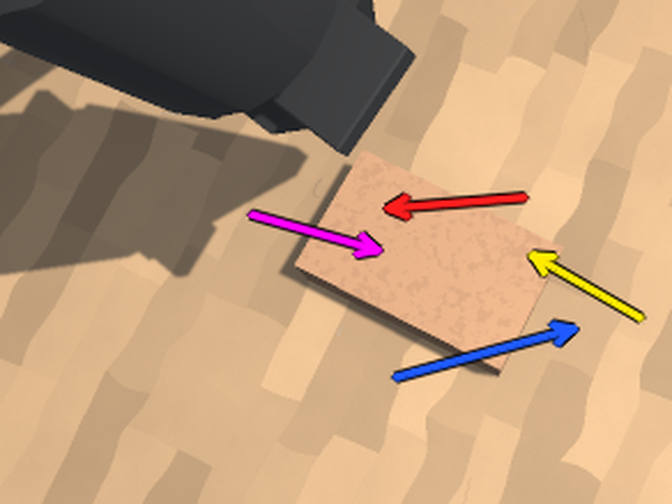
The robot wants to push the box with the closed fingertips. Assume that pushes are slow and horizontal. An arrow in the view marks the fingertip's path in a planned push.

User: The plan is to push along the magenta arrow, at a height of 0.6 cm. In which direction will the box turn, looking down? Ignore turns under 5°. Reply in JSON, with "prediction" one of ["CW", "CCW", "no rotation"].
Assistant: {"prediction": "no rotation"}
